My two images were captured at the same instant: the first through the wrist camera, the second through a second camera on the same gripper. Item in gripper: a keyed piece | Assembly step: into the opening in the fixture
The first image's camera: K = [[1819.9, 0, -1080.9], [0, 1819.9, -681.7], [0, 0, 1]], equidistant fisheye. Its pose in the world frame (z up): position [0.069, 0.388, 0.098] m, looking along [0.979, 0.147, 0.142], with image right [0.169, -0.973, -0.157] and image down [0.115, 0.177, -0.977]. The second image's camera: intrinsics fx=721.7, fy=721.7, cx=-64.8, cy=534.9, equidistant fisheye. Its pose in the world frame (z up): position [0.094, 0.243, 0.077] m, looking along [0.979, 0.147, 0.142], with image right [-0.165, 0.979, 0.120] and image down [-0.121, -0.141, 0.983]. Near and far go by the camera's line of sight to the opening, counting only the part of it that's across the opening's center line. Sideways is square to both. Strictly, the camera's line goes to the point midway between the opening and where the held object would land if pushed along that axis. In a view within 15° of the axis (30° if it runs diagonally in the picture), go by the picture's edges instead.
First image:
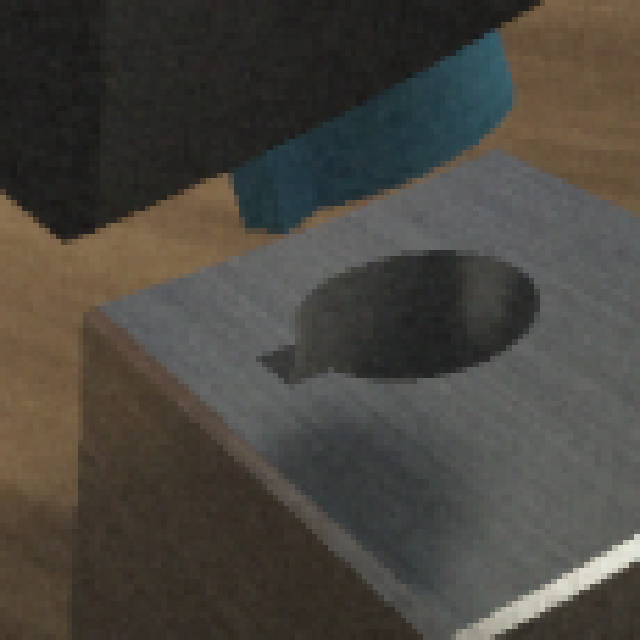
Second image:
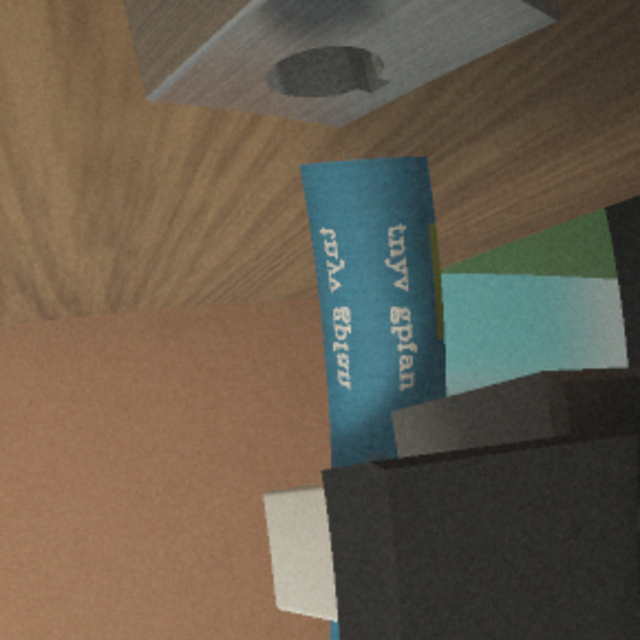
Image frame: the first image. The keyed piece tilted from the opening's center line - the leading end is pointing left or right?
Right
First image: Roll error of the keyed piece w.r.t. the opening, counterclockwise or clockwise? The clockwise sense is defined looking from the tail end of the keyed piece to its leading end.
Counterclockwise
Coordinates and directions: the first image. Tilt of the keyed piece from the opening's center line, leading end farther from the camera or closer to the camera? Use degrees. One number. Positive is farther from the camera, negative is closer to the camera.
-5.9
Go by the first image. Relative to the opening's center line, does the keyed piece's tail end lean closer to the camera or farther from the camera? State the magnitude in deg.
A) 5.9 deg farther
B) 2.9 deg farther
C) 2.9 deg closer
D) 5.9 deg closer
A
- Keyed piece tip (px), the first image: (393, 144)
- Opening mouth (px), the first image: (415, 312)
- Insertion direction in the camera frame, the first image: [0.16, 0.98, -0.14]
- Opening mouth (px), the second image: (324, 73)
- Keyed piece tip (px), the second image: (358, 160)
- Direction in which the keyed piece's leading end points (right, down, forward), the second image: [-0.24, -0.89, -0.40]
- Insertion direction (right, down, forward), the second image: [-0.12, -0.98, -0.14]
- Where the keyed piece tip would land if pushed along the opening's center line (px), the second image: (337, 76)
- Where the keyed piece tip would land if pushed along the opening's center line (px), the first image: (385, 325)
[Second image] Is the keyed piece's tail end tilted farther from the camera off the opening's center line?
Yes
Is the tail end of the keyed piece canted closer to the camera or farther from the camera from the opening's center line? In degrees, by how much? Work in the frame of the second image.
16.8 deg farther
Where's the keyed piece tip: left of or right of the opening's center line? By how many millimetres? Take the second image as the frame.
1.7 mm right
